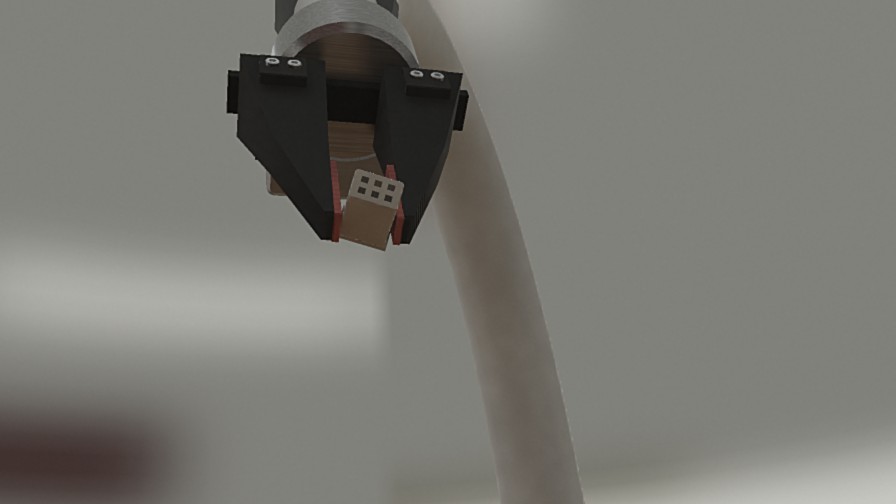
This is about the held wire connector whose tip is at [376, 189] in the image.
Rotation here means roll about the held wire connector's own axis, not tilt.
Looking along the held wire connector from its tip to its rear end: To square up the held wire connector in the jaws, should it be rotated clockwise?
no
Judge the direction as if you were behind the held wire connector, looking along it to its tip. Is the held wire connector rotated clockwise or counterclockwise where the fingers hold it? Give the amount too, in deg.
15° counterclockwise
